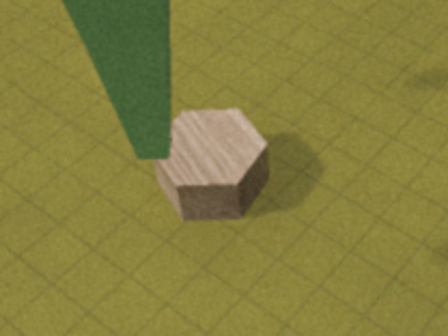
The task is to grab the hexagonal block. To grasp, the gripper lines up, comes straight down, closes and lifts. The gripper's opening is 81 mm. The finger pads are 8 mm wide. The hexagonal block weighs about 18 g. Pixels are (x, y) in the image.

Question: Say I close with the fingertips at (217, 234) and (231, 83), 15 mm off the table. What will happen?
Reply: It's held firmly, and lifts cleanly.
